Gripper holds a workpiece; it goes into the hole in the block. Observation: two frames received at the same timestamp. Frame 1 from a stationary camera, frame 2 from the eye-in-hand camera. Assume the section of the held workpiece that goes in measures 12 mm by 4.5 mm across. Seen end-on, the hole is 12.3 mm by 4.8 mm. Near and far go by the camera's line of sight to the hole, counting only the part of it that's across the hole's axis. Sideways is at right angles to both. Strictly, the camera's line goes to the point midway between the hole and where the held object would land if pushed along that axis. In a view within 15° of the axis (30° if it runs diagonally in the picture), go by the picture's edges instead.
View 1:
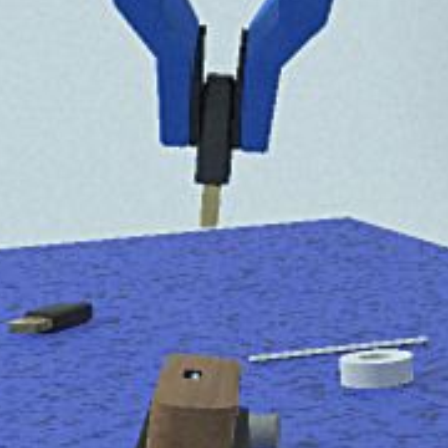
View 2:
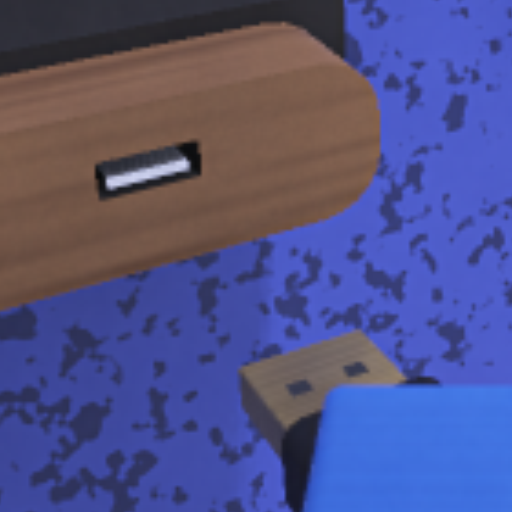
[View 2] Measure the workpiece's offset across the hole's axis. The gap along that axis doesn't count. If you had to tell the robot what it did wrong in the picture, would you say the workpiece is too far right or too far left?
I'd say it's too far left.
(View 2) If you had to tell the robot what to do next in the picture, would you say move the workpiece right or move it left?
I'd say move it right.
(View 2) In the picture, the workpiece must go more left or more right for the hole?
More right
